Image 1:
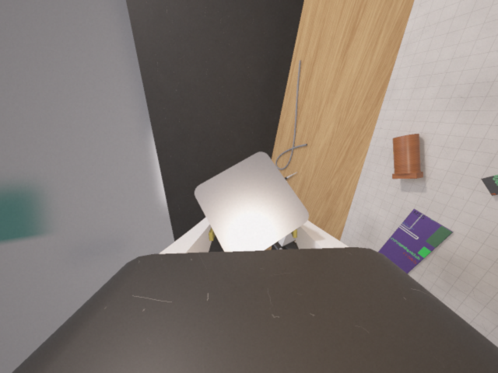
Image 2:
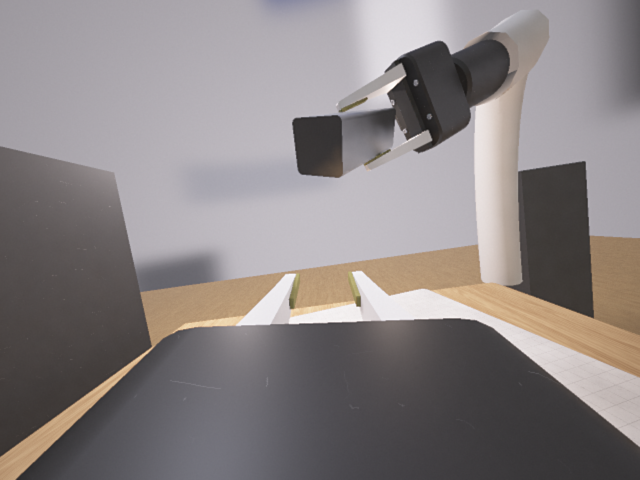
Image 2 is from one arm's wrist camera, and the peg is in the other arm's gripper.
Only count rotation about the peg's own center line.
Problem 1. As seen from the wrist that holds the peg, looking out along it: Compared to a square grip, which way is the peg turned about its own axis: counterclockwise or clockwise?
Counterclockwise
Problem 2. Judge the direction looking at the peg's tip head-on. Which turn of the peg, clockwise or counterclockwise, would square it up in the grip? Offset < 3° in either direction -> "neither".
Counterclockwise
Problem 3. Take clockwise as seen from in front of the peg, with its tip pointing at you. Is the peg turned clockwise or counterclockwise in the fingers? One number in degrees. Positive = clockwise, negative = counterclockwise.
29
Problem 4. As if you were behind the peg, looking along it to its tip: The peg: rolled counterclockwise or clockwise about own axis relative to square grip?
Counterclockwise
